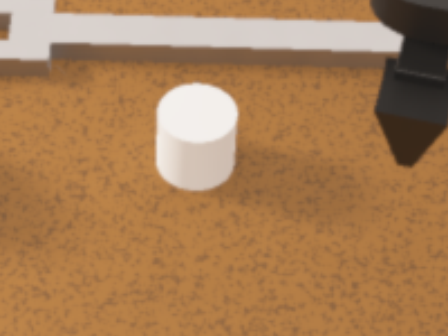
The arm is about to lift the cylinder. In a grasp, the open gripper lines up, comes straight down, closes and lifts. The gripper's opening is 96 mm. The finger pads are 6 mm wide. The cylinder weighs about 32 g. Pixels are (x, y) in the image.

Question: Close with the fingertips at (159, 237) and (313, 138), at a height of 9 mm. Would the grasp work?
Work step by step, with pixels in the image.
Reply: Way in: clear.
Between the pads: nothing. They close 9 mm to the side of it.
Answer: No
